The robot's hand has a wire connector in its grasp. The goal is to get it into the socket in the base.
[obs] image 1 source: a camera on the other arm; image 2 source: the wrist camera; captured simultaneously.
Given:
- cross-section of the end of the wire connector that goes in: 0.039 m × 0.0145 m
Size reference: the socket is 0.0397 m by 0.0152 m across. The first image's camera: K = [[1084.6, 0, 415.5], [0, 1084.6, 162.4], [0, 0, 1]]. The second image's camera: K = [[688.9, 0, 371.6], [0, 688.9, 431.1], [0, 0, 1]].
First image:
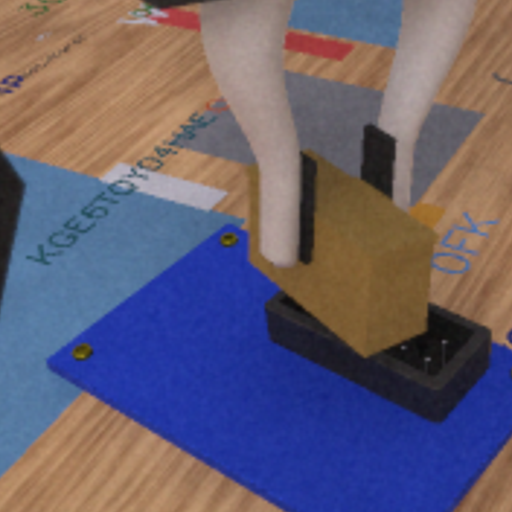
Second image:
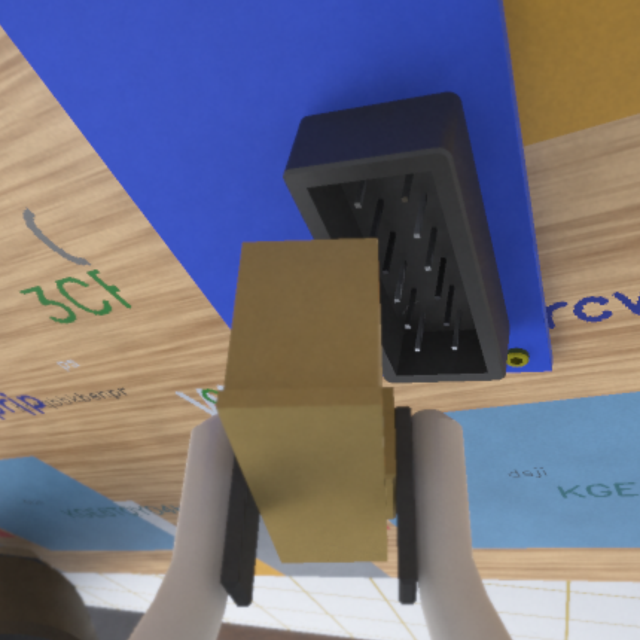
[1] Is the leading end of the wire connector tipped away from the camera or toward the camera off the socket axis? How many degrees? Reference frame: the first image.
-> toward, 7°

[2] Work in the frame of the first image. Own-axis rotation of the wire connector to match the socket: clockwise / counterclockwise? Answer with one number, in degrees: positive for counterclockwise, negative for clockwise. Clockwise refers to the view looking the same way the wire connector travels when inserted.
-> 15

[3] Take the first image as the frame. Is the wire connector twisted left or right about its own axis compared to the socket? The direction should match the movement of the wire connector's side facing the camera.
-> left

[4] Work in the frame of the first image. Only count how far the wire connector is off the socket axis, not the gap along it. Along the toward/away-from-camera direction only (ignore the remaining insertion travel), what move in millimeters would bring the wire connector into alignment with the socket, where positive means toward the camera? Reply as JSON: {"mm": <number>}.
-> {"mm": -5.1}

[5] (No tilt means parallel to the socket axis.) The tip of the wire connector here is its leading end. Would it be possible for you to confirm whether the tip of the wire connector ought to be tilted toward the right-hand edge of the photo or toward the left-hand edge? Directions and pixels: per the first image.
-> It ought to be tilted toward the right-hand edge.

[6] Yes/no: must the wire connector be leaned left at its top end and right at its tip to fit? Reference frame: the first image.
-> yes

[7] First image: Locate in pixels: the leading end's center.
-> [333, 296]

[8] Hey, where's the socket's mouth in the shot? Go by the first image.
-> [375, 316]

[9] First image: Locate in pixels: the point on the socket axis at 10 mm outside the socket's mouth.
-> [373, 279]

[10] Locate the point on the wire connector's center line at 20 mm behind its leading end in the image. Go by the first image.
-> [337, 207]

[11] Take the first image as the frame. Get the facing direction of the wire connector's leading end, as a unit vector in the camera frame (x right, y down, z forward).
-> [-0.08, 0.89, 0.45]

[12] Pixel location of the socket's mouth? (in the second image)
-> [410, 293]

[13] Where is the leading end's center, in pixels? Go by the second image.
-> [326, 349]

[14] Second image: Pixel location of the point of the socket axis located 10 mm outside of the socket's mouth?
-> [399, 353]

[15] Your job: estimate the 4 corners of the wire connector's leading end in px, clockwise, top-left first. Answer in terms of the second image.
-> [242, 239], [377, 236], [384, 425], [291, 427]

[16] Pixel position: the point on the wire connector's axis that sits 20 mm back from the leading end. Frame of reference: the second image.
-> [321, 486]

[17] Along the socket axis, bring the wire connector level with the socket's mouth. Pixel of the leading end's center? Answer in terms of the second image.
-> [341, 284]

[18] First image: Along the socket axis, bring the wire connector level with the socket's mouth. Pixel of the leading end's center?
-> [337, 337]

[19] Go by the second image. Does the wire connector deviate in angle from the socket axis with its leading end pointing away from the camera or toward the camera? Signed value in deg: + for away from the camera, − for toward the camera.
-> 4

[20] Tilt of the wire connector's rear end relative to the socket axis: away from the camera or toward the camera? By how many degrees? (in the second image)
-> toward, 4°
